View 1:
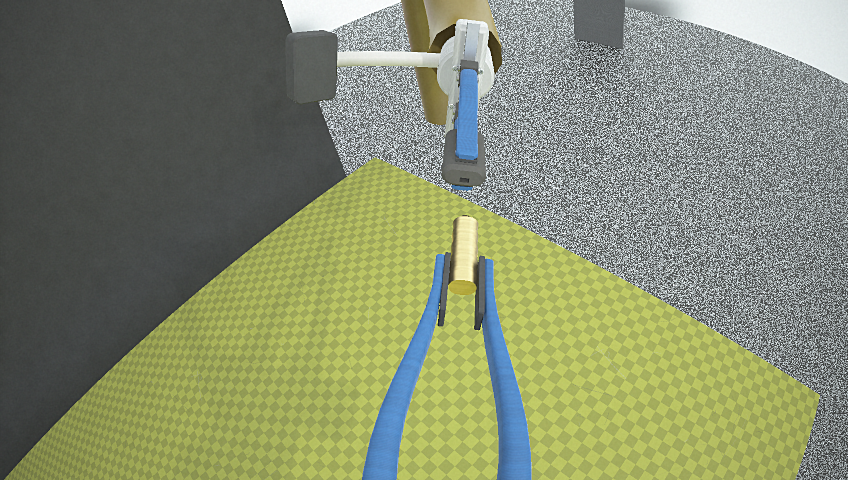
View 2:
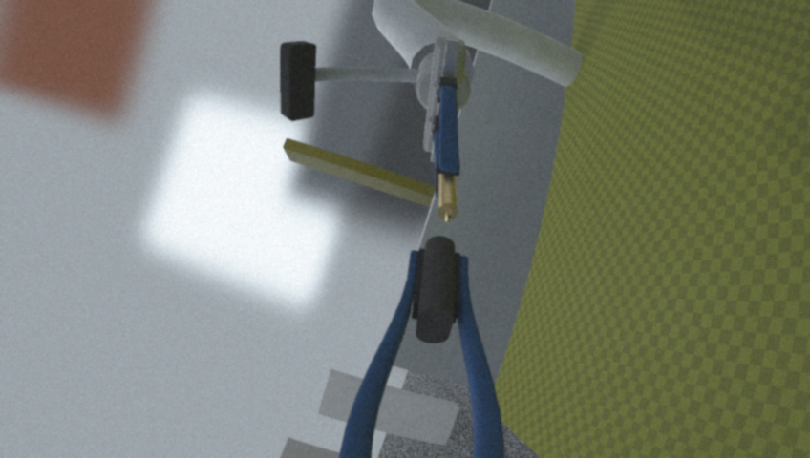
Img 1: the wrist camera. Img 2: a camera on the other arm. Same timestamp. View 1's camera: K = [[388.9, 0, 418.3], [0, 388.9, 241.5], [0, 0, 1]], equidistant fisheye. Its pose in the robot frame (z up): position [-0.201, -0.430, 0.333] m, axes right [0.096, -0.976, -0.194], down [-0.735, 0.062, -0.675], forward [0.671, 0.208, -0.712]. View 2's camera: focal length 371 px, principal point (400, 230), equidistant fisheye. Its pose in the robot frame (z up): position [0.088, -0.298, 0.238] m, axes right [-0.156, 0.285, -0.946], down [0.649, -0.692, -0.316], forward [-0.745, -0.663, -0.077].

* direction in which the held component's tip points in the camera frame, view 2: [-0.08, 0.68, -0.73]
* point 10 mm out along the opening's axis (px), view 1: (463, 191)
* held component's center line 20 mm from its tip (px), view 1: (464, 244)
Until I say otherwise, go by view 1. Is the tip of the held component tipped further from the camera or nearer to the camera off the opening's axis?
further
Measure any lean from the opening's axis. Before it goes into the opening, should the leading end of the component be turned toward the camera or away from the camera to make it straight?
toward
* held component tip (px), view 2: (448, 220)
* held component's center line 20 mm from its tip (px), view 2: (447, 196)
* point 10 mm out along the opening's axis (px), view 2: (442, 238)
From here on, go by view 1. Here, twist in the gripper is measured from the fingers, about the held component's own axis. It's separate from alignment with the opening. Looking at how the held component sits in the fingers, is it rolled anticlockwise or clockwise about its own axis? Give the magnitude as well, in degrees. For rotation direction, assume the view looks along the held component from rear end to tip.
0°
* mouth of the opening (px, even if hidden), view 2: (442, 253)
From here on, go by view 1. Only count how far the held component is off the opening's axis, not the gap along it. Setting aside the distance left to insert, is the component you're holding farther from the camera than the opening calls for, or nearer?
Farther
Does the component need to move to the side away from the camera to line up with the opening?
No
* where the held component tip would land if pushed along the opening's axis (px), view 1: (466, 184)
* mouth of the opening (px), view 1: (464, 180)
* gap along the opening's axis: 26.3 mm
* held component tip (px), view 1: (465, 216)
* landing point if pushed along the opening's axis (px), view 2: (447, 256)
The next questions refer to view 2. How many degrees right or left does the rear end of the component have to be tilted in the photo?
2° right.
